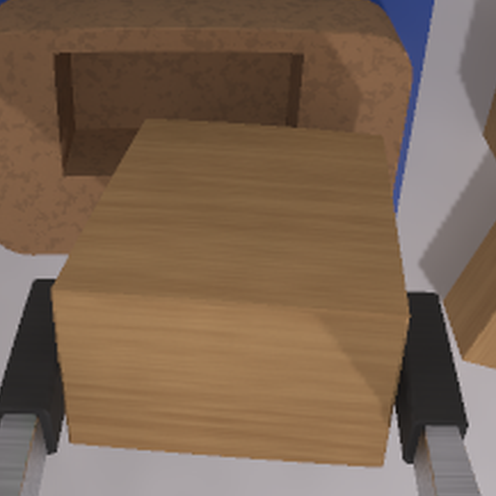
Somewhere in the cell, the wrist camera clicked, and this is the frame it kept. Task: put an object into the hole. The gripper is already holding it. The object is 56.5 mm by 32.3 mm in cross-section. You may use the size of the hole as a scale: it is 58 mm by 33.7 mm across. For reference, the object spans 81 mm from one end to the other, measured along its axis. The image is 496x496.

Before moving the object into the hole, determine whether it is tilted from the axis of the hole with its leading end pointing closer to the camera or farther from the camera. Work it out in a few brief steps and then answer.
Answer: If it were straight, the object would be seen about 32° from end-on
It's seen about 24° from end-on
Its tail end leans 32 - 24 = 8° closer to the camera, so its leading end points farther from the camera
So: farther
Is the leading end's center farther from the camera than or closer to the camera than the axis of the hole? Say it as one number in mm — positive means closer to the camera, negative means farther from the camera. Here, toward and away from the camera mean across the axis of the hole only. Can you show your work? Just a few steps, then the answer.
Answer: Leading end at (260, 185), hole at (177, 115)
Gap along the axis ≈ 6.1 mm
Pushed straight in, it lands at (258, 173)
Its miss has a component of 60.9 px farther from the camera
Scale that way ≈ 3.52 px/mm
Offset = 60.9 / 3.52 = 17.3 mm
So: -17.3
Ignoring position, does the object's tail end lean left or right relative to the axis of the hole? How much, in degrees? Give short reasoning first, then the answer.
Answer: Leading end at (260, 185)
50 mm back along its center line: (241, 290)
If it were straight, that would be at (274, 320)
The difference has a component of 32.5 px left
At about 5.08 px/mm, that's 32.5 / 5.08 = 6.4 mm
Its tail end leans asin(6.4 / 50) = 7° that way, so its leading end points right
So: 7 deg left
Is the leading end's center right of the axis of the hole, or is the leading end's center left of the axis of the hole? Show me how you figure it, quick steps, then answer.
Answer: Leading end at (260, 185), hole at (177, 115)
Gap along the axis ≈ 6.1 mm
Pushed straight in, it lands at (258, 173)
Its miss has a component of 79.7 px right
Scale that way ≈ 4.09 px/mm
Offset = 79.7 / 4.09 = 19.5 mm
So: right
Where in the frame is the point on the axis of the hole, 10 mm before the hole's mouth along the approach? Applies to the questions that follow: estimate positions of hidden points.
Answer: (176, 135)
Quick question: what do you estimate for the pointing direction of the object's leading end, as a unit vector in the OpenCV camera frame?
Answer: [0.00, -0.59, 0.80]
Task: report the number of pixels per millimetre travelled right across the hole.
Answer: 4.2
